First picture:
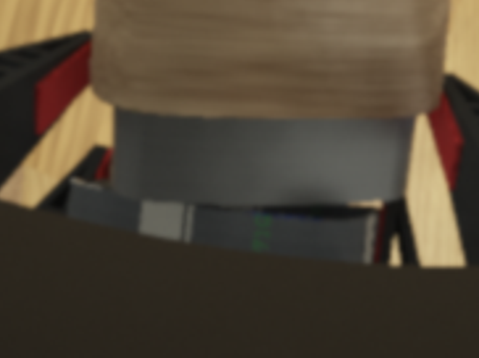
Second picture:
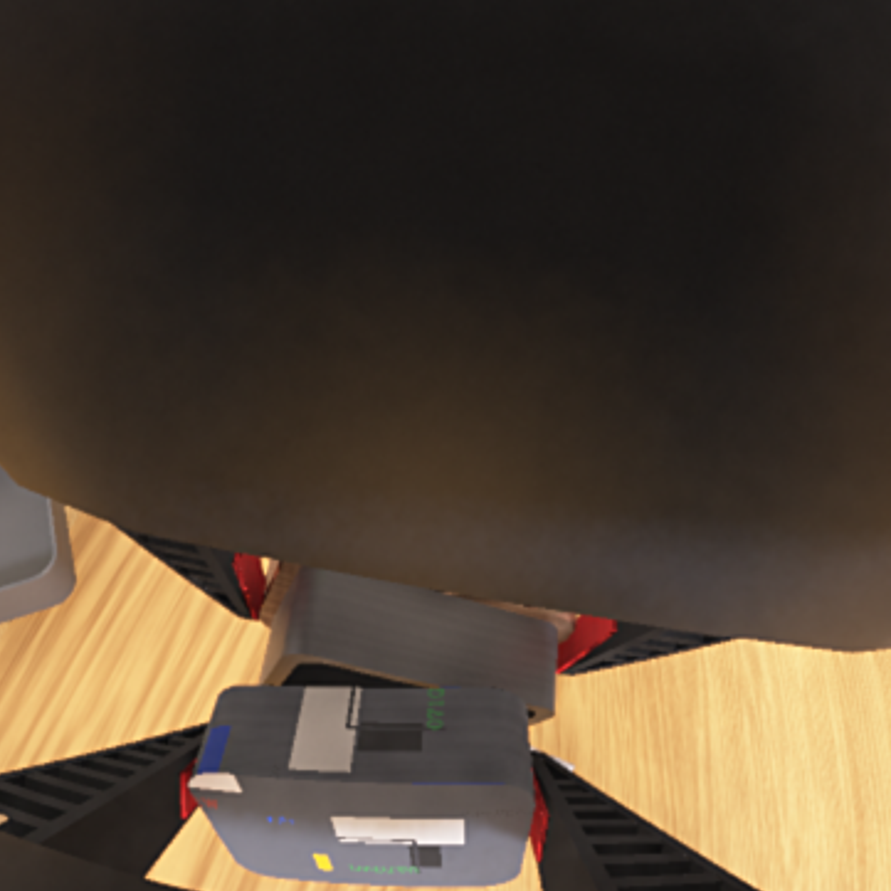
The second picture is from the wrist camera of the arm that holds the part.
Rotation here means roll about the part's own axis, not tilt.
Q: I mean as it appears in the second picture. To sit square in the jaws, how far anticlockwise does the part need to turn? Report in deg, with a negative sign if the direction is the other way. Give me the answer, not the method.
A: -5
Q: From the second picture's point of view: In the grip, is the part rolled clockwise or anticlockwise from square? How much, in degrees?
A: 5° anticlockwise
